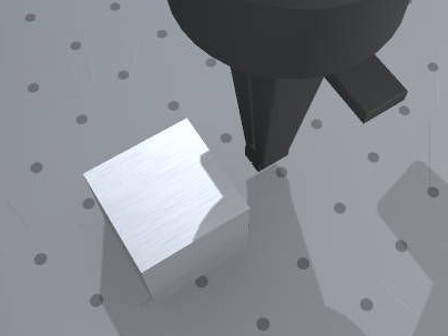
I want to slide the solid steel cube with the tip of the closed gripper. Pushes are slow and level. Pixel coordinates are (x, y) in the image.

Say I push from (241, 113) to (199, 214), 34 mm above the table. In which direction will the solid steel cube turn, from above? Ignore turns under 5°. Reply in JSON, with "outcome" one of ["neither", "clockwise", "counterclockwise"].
{"outcome": "clockwise"}
